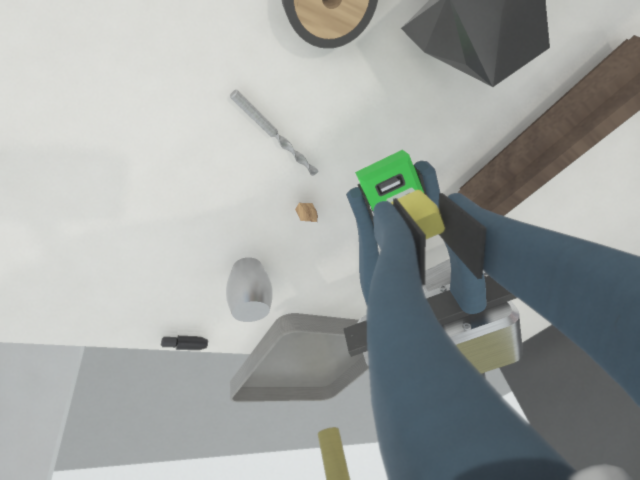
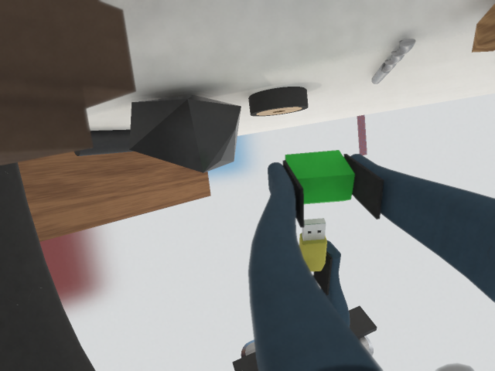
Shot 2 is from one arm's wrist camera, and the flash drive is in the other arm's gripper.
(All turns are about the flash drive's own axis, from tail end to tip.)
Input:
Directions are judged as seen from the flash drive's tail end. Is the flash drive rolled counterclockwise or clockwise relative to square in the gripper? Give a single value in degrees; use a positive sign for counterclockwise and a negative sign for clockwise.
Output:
+19.7
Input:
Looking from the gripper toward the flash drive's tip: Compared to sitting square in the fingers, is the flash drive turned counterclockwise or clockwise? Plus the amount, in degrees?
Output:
Counterclockwise, 19.7°
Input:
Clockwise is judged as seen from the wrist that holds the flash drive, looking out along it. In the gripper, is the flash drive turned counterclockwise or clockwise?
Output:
Counterclockwise
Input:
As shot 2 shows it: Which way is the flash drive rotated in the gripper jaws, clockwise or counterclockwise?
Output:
Clockwise
